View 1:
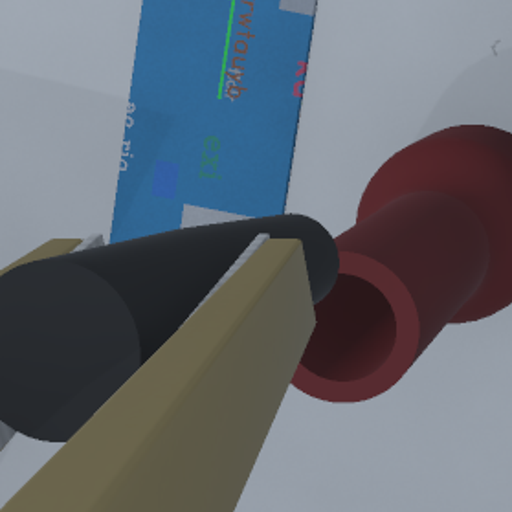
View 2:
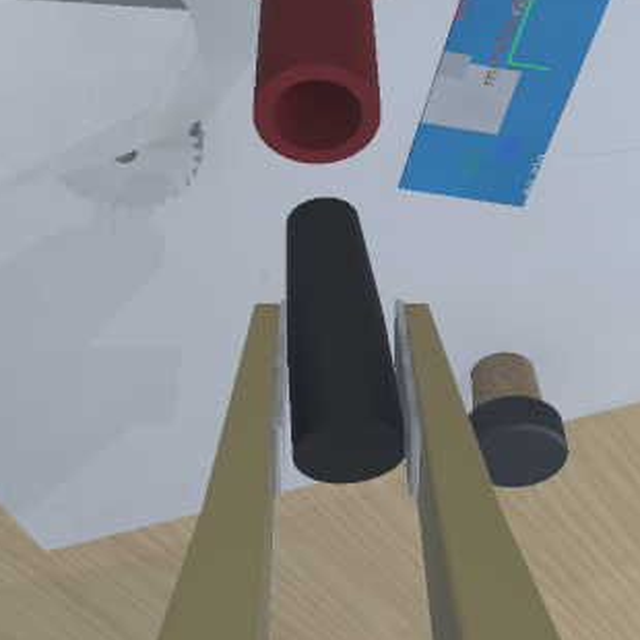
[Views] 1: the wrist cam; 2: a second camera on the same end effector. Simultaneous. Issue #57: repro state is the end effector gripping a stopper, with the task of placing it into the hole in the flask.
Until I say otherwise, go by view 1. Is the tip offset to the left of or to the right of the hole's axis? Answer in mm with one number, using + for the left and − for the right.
0.9
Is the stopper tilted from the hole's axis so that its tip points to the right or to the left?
right
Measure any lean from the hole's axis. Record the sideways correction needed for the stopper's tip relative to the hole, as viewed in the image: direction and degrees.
Left, 5°
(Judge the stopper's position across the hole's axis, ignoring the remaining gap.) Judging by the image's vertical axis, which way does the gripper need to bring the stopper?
Down
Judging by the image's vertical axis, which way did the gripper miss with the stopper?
Up
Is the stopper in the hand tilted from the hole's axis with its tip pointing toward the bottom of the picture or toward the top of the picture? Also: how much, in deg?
down, 4 degrees
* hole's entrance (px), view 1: [340, 327]
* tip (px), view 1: [292, 261]
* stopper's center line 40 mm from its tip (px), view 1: [63, 347]
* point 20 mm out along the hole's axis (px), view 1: [278, 381]
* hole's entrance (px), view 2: [317, 115]
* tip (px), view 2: [322, 222]
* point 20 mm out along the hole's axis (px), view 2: [317, 198]
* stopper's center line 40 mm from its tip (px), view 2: [349, 444]
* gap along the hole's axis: 12.3 mm
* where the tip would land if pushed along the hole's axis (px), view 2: [322, 172]
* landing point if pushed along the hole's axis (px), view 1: [330, 237]
